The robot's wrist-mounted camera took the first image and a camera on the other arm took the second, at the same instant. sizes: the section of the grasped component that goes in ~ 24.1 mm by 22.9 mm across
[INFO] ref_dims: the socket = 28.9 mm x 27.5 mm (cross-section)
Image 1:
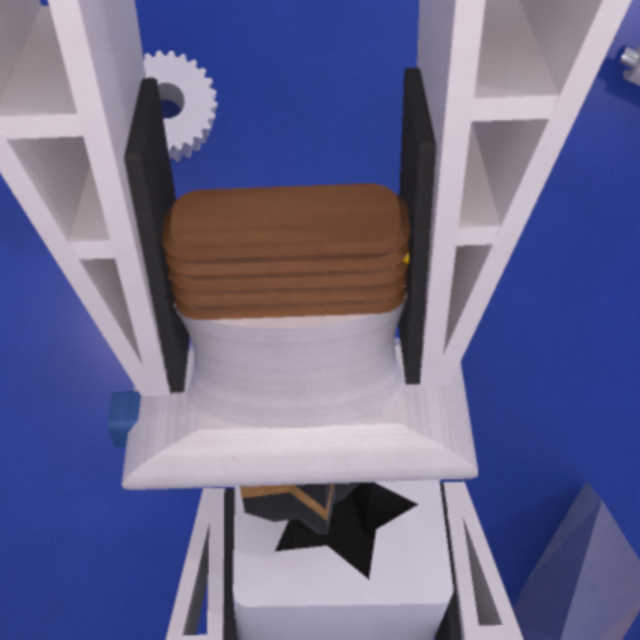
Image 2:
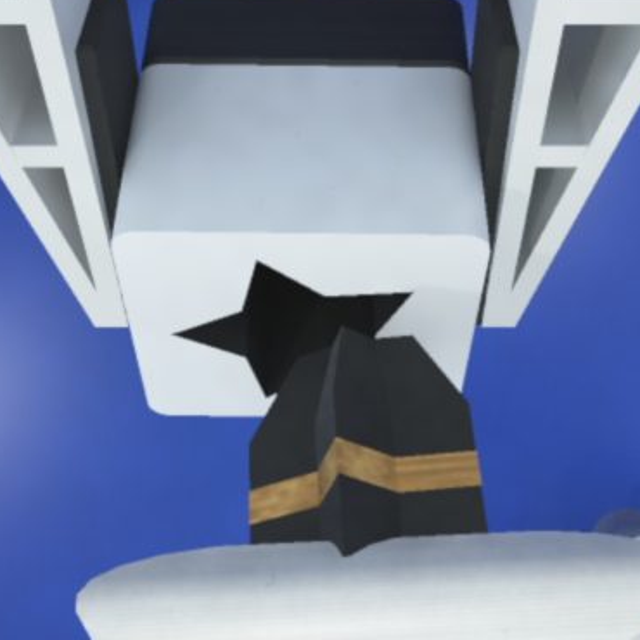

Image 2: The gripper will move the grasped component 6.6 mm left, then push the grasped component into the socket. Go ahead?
Not yet. Swing the grasped component's back end 3 degrees left and 3 degrees closer to the camera, pivoting on its leading end. Then make that move, and push it straight in.
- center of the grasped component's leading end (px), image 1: x=304, y=500
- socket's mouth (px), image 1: x=339, y=505
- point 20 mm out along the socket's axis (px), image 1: x=345, y=454
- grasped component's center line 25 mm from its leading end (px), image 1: x=299, y=427
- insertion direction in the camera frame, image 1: [-0.03, 0.63, 0.78]
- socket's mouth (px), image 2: x=302, y=335
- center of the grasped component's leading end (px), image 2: x=359, y=355
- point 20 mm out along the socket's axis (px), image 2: x=298, y=498
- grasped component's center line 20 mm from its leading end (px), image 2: x=373, y=526
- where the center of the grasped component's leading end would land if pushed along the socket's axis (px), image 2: x=359, y=335
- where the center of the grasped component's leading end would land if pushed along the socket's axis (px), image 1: x=304, y=507
